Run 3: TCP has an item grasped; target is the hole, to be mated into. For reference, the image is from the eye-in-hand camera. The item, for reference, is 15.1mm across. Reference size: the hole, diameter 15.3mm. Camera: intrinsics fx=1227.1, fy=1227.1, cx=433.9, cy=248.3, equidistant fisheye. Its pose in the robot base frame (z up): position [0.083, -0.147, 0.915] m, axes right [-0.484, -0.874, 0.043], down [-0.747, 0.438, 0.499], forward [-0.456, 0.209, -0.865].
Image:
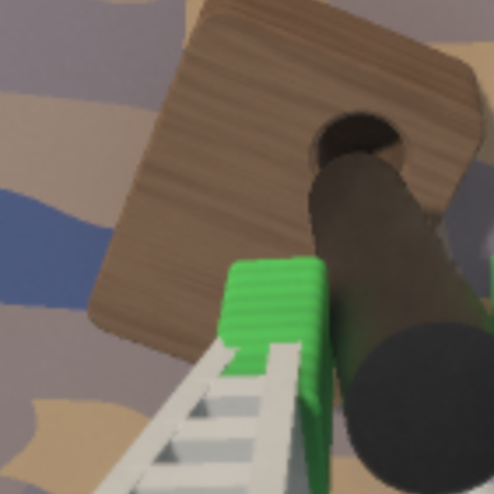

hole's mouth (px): (360, 158)
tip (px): (358, 202)
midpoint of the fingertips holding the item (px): (411, 308)
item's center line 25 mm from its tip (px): (372, 238)
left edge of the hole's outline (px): (316, 157)
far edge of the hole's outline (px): (359, 198)
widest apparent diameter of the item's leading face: 100 px
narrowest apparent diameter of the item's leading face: 98 px
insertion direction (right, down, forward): [-0.04, -0.50, 0.87]
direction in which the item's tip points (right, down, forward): [-0.13, -0.22, 0.97]
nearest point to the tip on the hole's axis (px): (358, 235)
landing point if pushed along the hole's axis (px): (360, 128)
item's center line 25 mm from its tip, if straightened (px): (356, 291)

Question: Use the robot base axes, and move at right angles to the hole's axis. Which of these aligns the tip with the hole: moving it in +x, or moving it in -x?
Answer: -x

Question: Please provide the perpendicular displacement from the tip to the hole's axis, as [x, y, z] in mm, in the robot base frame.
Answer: [-4.9, 2.8, 0.0]

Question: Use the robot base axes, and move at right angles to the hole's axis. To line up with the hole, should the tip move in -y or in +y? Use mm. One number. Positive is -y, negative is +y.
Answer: -3

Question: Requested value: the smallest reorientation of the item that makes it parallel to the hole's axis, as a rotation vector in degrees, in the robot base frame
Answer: [-13, -12, 0]

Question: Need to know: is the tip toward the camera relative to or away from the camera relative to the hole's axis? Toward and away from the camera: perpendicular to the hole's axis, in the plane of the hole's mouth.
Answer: toward

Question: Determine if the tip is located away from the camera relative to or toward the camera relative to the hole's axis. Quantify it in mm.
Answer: 6 mm toward

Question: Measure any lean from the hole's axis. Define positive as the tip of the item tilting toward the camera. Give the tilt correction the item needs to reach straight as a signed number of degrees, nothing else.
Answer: 17.1

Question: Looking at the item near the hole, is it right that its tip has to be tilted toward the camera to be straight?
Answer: Yes

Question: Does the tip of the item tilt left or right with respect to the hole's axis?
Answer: left

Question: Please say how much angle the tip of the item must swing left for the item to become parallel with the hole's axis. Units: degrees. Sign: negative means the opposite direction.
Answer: -4.4

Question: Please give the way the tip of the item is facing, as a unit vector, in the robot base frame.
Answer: [-0.21, 0.22, -0.95]
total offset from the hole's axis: 6 mm
